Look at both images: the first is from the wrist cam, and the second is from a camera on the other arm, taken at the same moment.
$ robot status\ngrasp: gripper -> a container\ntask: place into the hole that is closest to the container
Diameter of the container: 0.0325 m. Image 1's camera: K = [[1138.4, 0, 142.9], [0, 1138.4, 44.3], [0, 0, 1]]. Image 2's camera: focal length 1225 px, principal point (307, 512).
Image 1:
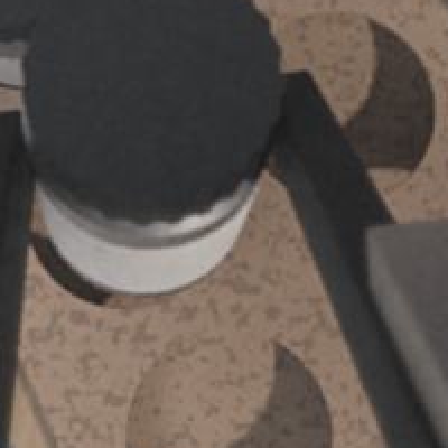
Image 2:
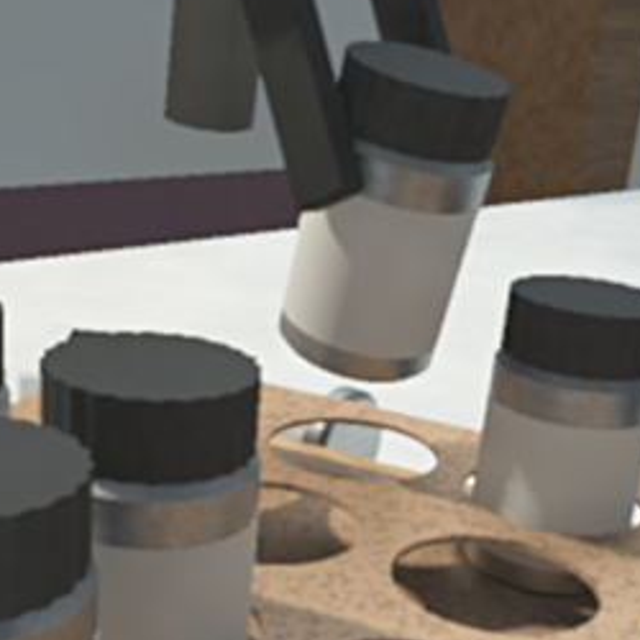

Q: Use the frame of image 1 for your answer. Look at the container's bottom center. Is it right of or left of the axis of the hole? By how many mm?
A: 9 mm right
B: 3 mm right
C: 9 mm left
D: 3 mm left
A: B
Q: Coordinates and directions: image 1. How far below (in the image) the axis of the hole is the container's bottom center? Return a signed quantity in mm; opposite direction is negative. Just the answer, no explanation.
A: 0
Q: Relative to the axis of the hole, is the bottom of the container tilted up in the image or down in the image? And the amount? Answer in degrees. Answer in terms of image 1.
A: down, 11°
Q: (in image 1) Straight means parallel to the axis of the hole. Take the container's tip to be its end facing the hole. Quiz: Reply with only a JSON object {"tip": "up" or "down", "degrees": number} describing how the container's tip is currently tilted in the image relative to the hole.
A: {"tip": "down", "degrees": 11}
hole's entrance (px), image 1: (124, 206)
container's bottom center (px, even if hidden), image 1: (143, 199)
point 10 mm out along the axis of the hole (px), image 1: (124, 203)
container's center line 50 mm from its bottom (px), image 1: (151, 93)
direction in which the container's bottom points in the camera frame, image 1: [-0.02, 0.39, 0.92]
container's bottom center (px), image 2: (353, 349)
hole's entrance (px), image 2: (352, 447)
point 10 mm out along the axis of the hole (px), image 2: (357, 403)
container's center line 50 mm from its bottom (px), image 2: (418, 107)
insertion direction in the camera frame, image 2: [-0.09, 0.91, 0.41]
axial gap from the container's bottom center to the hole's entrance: 22 mm
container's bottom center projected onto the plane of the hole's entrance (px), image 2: (342, 449)
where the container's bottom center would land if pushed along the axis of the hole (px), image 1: (140, 207)
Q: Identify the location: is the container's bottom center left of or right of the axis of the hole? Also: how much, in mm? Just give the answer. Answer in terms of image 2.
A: left, 2 mm
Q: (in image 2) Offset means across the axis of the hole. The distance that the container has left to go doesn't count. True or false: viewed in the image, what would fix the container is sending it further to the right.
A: True
